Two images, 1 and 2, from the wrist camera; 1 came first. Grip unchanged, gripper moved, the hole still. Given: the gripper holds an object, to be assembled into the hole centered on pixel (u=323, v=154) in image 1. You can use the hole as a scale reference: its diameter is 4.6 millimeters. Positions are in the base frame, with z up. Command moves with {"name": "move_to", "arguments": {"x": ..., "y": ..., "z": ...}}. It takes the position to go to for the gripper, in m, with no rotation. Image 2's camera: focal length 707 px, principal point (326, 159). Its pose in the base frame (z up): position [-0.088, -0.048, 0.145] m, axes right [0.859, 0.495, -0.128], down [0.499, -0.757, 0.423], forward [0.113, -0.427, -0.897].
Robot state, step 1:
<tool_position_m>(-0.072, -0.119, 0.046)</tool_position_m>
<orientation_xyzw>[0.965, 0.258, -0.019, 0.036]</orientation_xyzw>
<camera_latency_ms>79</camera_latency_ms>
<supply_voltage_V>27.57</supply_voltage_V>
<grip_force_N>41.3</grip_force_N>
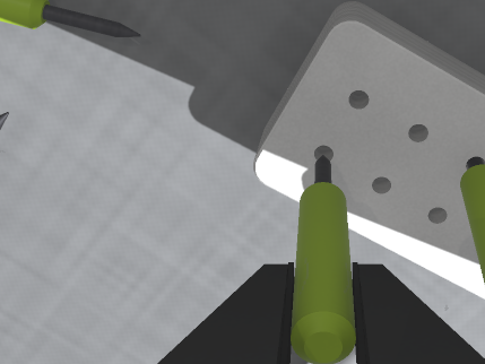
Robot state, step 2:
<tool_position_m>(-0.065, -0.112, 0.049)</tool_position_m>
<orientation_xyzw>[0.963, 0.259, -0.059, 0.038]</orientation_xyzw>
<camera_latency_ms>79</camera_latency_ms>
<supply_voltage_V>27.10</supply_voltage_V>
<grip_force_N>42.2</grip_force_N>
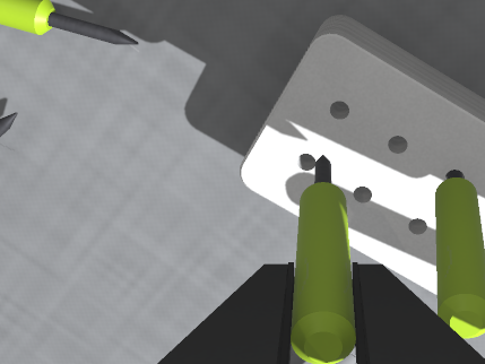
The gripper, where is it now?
(-0.065, -0.112, 0.049)

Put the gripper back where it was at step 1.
{"name": "move_to", "arguments": {"x": -0.072, "y": -0.119, "z": 0.046}}

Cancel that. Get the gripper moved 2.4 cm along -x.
{"name": "move_to", "arguments": {"x": -0.089, "y": -0.112, "z": 0.049}}
